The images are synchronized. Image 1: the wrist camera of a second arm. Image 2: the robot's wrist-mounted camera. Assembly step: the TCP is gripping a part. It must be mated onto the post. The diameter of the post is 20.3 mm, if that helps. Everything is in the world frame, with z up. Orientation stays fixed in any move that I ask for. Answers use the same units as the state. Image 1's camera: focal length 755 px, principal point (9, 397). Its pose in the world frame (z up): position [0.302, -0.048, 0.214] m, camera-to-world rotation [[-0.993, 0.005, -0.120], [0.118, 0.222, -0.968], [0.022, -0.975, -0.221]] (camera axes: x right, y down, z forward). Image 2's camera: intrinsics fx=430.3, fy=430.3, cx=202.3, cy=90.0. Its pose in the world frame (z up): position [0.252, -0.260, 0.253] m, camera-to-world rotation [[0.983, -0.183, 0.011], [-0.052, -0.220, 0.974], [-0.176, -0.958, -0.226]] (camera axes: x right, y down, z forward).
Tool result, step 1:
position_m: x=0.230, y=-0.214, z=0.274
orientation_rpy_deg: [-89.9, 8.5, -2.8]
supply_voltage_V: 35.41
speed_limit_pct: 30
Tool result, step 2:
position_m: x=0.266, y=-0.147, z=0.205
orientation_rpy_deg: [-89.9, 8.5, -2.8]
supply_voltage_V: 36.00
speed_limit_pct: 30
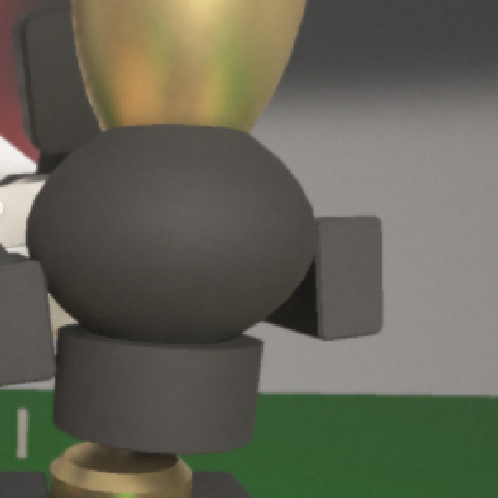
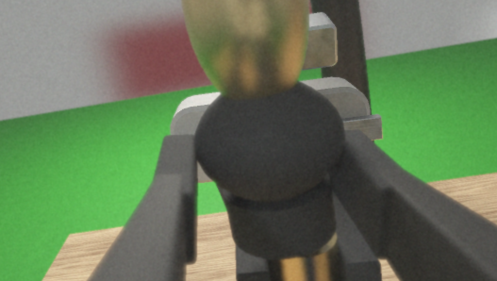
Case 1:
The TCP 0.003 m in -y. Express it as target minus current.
x=0.000, y=-0.003, z=0.000
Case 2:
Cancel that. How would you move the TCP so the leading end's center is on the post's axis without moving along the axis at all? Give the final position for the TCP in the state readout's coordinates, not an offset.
x=0.271, y=-0.144, z=0.205
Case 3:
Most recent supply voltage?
36.00 V
